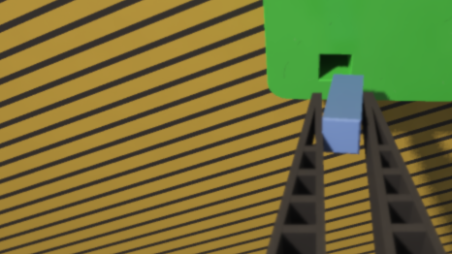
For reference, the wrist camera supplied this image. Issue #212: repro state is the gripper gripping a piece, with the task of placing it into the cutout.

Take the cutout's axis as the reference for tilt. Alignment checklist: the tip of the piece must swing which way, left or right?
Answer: left
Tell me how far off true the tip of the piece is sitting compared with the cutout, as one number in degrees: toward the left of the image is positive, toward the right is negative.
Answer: -5°
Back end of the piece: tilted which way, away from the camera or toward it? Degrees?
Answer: Toward the camera, 20°
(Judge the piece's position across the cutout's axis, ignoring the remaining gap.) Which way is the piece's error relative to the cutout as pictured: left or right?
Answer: Right
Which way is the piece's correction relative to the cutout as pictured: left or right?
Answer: Left
